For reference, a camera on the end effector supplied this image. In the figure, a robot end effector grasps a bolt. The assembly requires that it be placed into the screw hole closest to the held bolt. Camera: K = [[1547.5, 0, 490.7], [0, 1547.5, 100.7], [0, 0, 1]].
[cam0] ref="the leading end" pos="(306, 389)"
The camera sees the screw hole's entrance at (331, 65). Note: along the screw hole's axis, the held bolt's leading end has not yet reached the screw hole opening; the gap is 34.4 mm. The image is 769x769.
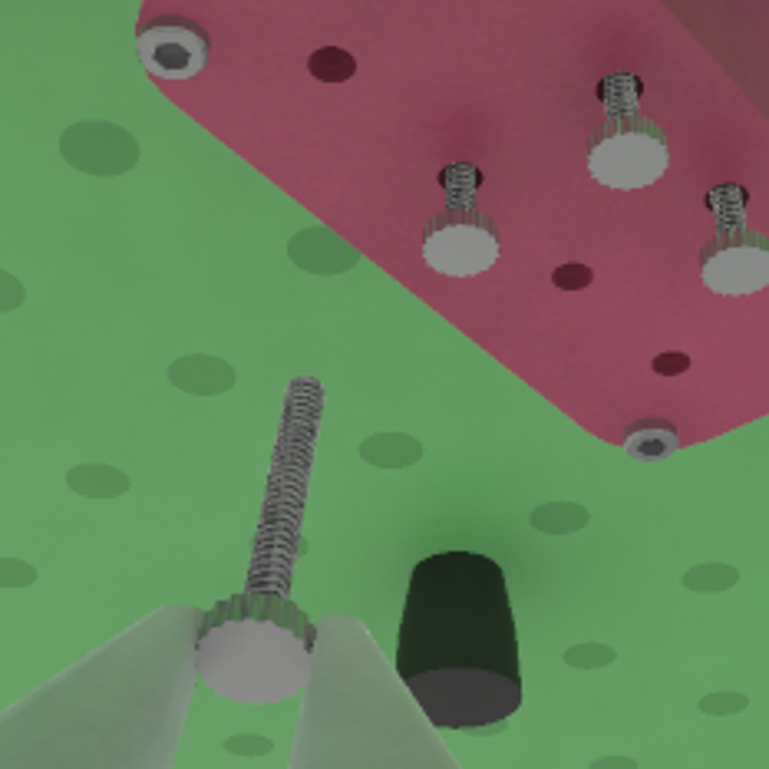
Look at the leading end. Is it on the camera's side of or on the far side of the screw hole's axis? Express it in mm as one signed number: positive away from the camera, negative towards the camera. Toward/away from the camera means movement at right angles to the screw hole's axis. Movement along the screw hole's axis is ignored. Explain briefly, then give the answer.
Leading end at (306, 389), screw hole at (331, 65)
Gap along the axis ≈ 34.4 mm
Pushed straight in, it lands at (331, 82)
Its miss has a component of 17.0 px away from the camera
Scale that way ≈ 8.18 px/mm
Offset = 17.0 / 8.18 = 2.1 mm
Answer: 2.1
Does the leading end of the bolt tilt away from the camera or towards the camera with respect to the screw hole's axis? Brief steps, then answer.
If it were straight, the bolt would be seen about 54° from end-on
It's seen about 39° from end-on
Its tail end leans 54 - 39 = 15° towards the camera, so its leading end points away from the camera
Answer: away
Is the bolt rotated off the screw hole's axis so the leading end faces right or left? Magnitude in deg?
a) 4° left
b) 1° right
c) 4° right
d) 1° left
c
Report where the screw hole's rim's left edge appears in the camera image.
(307, 63)
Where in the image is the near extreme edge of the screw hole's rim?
(333, 46)
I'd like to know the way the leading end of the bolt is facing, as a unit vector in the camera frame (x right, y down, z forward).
[0.01, -0.46, 0.89]
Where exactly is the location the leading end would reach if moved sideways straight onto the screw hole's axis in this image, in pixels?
(306, 372)
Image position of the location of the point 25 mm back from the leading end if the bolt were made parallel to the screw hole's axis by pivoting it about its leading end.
(279, 712)
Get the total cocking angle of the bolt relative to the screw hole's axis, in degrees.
16°
